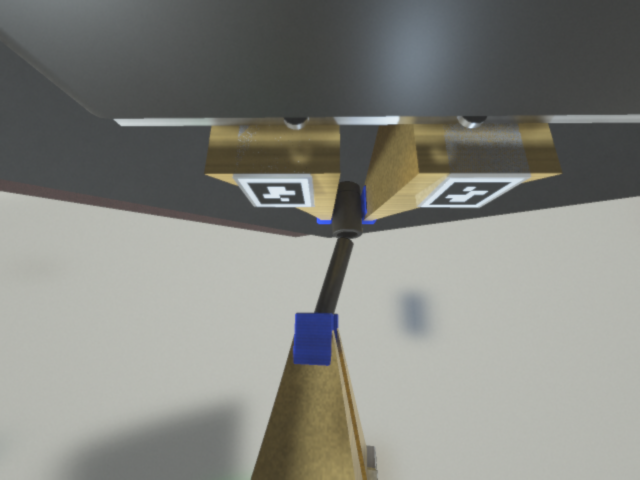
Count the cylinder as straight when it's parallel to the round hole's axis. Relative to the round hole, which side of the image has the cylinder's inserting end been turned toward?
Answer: Right
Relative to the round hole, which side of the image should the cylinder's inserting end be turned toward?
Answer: Left
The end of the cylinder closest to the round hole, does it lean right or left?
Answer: It leans right.
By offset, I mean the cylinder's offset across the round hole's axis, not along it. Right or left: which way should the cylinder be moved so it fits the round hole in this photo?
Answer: right
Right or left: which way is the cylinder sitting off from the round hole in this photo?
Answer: left
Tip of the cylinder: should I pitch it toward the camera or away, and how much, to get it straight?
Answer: Toward, 7.8°
